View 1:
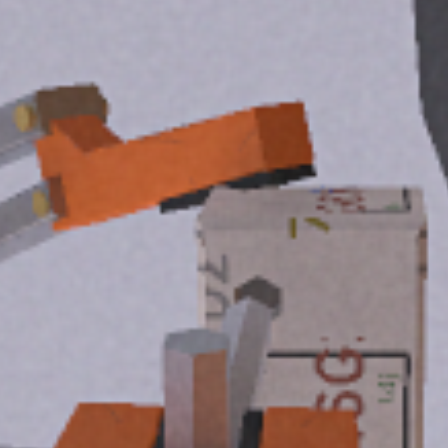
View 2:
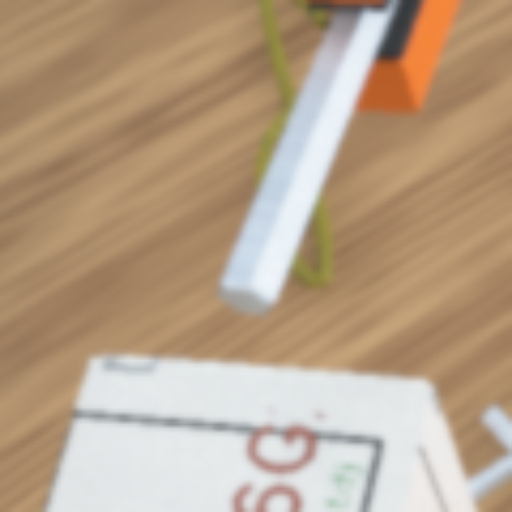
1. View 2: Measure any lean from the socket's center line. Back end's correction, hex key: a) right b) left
b

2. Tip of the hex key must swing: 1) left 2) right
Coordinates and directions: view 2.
2

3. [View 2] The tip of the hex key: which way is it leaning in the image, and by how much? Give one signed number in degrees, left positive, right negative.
5°

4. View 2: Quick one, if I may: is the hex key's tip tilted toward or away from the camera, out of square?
Away

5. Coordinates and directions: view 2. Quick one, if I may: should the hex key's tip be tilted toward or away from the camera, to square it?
Toward

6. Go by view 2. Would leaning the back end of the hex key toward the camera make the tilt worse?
Yes
